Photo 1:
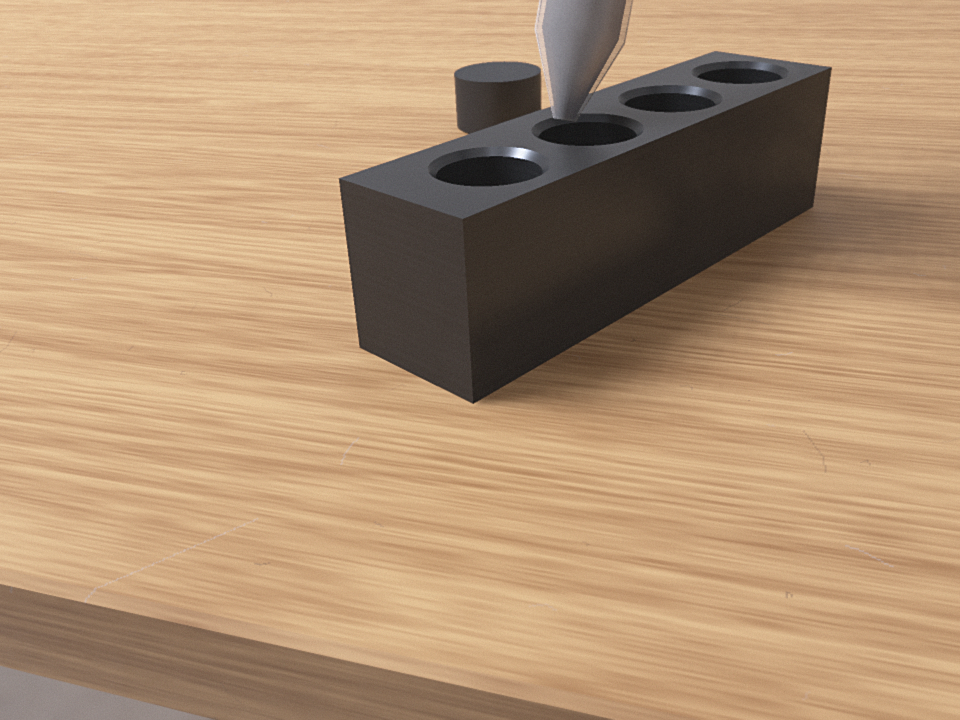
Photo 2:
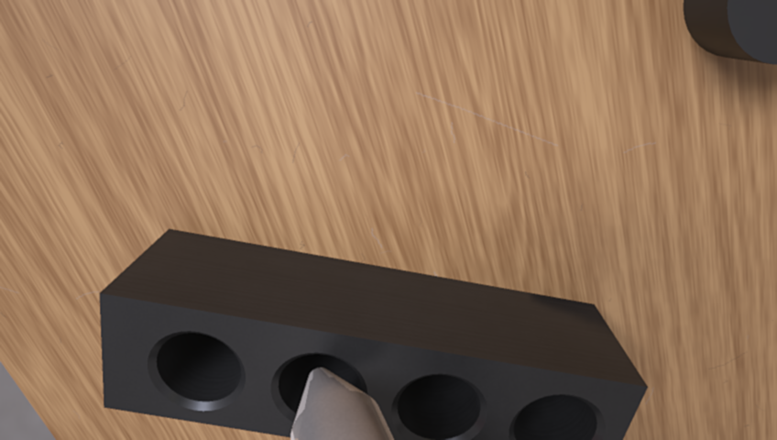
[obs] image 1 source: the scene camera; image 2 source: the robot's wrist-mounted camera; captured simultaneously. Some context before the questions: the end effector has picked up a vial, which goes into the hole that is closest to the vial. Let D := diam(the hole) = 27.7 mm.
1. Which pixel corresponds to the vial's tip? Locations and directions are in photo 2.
(318, 376)

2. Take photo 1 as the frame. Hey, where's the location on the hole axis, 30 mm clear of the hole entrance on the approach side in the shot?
(588, 17)

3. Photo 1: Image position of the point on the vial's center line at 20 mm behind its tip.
(577, 48)

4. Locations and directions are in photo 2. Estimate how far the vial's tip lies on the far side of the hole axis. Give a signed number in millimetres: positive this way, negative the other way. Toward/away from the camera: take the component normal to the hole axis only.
-8

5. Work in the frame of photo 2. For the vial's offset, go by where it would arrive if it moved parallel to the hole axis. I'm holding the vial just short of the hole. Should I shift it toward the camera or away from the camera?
I should shift it away from the camera.

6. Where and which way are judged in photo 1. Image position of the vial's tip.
(564, 120)

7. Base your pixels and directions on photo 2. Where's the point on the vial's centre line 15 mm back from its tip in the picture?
(330, 408)

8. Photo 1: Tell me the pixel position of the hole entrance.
(587, 128)

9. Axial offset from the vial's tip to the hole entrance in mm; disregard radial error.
1 mm

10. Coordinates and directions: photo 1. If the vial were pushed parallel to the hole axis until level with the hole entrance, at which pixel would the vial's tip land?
(564, 124)

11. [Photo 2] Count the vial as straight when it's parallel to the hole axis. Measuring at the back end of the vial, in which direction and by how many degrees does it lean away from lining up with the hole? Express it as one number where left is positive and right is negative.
-21°

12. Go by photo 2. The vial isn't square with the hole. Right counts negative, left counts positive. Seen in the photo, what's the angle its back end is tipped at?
-21°

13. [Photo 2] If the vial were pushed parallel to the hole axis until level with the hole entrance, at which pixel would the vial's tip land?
(319, 373)

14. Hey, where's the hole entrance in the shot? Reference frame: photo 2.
(319, 392)

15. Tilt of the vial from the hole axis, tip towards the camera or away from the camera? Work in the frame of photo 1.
towards

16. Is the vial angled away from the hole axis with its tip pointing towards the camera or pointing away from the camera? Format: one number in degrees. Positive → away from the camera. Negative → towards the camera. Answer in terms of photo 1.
-19

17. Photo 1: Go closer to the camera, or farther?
Closer.

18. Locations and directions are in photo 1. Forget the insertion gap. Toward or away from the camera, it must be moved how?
Toward the camera
